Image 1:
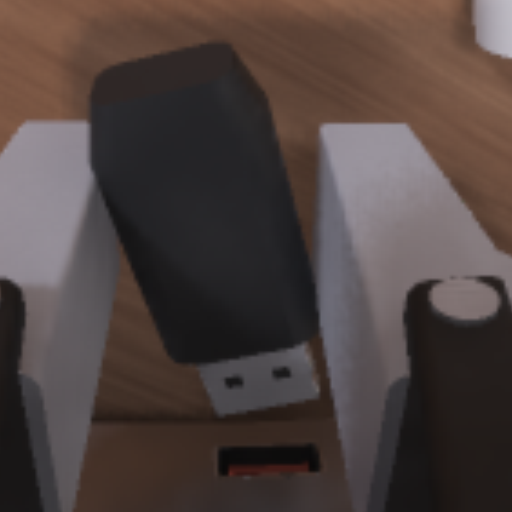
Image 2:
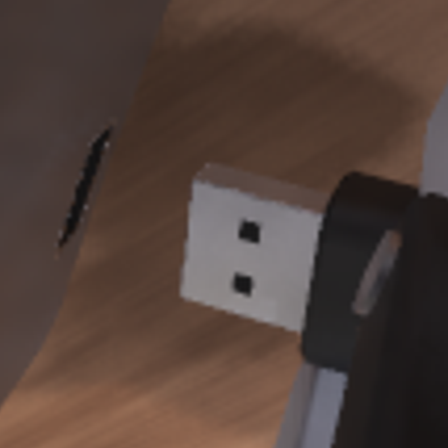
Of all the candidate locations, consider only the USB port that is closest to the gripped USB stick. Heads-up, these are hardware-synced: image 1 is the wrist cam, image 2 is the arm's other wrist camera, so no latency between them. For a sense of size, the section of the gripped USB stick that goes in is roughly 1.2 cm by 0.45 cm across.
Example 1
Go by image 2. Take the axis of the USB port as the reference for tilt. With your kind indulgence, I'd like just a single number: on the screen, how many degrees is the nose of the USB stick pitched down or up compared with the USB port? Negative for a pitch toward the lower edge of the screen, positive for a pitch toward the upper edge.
-9°
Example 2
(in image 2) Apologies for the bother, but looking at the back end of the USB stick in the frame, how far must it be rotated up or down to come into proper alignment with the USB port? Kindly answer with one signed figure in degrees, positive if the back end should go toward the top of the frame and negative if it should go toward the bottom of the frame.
-9°
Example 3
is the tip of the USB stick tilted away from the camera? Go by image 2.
yes
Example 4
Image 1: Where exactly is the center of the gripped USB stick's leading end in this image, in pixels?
[267, 394]
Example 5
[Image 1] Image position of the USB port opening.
[268, 460]
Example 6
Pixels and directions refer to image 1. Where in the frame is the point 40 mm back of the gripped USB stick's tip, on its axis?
[172, 106]
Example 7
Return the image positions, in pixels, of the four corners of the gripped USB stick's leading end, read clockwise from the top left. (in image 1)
[216, 389], [316, 370], [320, 398], [217, 417]
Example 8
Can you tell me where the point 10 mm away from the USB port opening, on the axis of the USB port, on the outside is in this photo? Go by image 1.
[272, 403]
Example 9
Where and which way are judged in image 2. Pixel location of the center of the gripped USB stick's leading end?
[194, 229]
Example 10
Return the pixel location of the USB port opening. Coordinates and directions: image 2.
[84, 187]
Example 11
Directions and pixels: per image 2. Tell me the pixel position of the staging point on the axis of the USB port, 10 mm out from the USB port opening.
[184, 238]
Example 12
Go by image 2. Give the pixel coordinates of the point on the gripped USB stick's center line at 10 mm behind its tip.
[300, 260]
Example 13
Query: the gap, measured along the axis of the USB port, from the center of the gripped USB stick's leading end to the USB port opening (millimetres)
10.4 mm
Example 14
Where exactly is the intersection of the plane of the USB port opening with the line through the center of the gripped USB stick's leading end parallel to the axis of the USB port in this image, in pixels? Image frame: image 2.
[90, 177]
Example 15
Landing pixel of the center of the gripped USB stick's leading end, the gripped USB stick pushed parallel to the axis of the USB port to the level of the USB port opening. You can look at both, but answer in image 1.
[263, 453]
